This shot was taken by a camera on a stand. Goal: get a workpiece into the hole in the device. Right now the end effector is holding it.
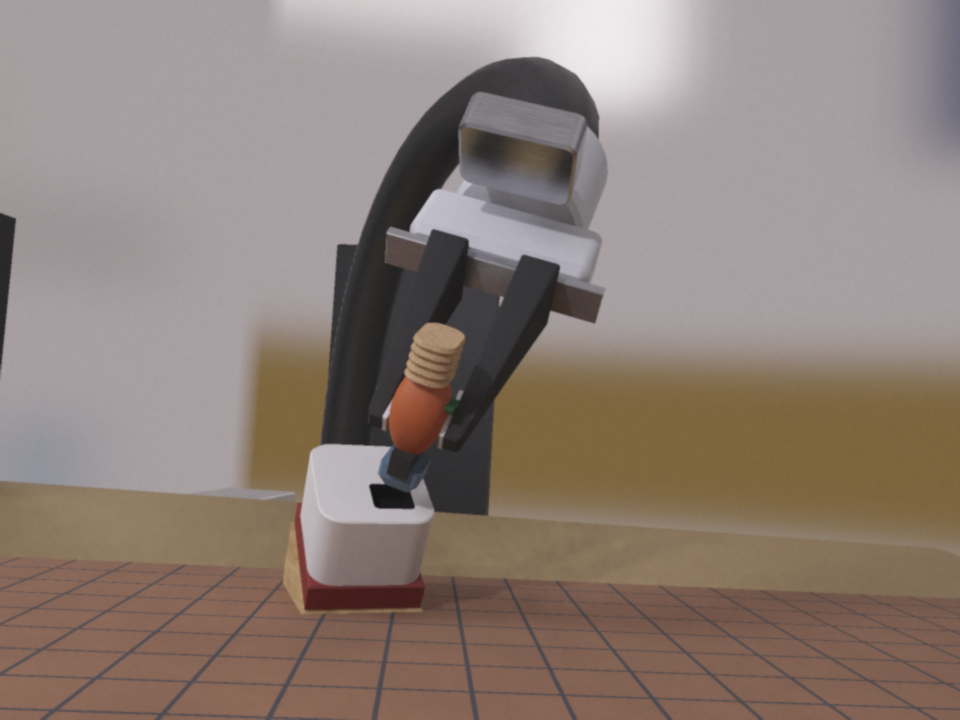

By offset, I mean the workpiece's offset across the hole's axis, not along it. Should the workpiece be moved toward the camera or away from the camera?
away from the camera
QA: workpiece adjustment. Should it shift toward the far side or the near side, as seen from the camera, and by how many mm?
Far side, 2 mm
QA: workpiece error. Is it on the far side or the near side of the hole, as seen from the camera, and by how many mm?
Near side, 2 mm
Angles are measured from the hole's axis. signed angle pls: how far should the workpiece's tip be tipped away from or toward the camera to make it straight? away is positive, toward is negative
+2°
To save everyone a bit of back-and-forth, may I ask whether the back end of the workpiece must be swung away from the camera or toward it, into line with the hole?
Toward
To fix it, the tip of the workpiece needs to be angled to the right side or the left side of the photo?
It needs to be angled to the right side.
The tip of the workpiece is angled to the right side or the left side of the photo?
It is angled to the left side.
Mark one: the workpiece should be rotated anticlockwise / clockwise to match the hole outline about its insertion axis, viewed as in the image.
anticlockwise
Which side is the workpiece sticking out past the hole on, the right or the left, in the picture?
right
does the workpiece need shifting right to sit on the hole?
no
